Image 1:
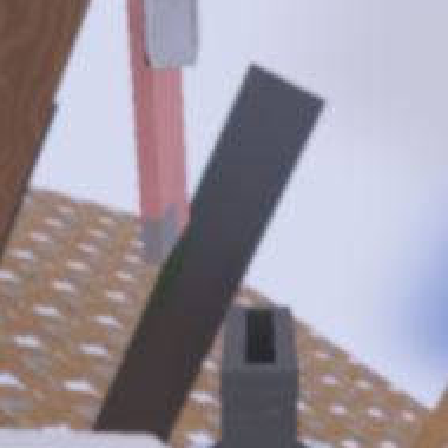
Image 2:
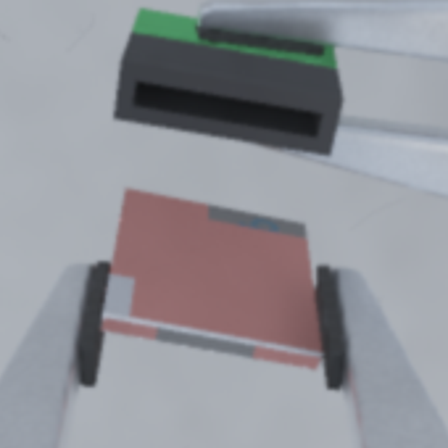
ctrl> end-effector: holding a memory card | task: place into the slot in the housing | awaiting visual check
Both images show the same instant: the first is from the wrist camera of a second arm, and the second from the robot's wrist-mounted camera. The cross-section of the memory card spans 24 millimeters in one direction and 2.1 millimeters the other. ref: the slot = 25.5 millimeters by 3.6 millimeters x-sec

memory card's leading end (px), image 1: (168, 241)
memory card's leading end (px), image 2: (214, 212)

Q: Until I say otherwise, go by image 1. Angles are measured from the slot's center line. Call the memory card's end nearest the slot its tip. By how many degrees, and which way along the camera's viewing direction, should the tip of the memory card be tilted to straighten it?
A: 2° toward the camera

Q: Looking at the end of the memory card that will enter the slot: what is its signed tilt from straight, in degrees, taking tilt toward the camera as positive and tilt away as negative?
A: -2°

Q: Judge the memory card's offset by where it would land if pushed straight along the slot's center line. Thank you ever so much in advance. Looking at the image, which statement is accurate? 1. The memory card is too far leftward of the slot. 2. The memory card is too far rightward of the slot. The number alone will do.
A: 1

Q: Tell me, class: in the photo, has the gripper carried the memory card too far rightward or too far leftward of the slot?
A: It has carried it too far leftward.
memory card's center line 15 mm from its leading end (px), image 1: (160, 100)
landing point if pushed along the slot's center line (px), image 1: (171, 335)
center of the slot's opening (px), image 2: (227, 109)
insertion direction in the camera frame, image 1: [0.00, 0.92, 0.40]
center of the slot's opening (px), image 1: (259, 334)

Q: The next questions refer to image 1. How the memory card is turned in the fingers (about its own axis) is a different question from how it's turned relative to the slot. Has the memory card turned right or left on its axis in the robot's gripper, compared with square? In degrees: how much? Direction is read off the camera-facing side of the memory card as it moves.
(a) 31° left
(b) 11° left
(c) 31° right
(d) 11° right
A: b
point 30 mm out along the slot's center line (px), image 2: (220, 200)
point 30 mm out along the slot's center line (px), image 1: (259, 58)
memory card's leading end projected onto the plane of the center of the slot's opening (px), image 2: (217, 179)

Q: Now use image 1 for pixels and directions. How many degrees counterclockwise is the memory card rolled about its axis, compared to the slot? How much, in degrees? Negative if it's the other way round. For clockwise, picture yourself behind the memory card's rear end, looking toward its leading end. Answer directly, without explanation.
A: -3
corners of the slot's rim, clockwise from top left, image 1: (245, 309), (273, 309), (276, 364), (242, 364)

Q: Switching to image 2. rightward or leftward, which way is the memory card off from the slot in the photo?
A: leftward

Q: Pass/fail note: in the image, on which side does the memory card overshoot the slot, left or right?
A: Left
